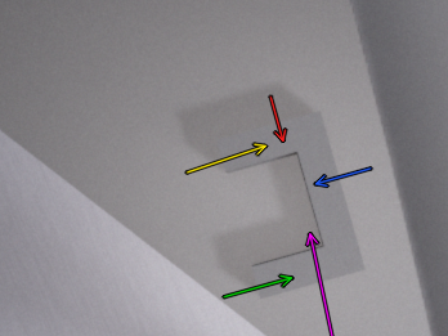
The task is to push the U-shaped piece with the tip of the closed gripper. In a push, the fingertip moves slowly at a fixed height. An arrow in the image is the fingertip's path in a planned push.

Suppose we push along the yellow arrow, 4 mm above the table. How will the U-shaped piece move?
It slides, and turns clockwise by about 25° (seen from above).
